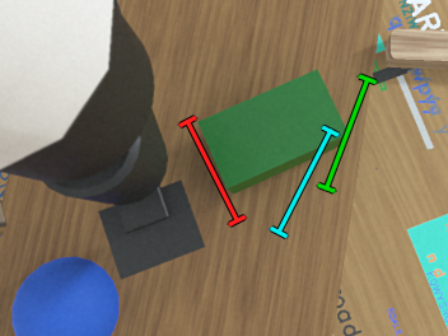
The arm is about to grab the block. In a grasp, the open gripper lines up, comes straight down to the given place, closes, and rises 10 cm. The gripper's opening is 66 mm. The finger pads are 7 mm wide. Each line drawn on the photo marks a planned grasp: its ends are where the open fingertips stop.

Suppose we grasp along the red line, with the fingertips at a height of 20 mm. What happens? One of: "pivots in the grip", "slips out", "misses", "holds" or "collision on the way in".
holds
